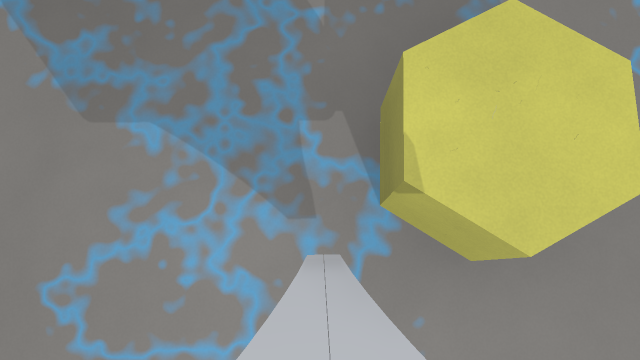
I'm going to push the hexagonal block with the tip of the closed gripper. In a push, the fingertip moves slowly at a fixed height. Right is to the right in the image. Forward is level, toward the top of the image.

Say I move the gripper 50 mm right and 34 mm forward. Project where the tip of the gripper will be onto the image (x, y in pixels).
(473, 156)

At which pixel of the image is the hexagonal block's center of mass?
(490, 141)

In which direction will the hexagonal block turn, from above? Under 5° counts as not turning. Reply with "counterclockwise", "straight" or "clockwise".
straight
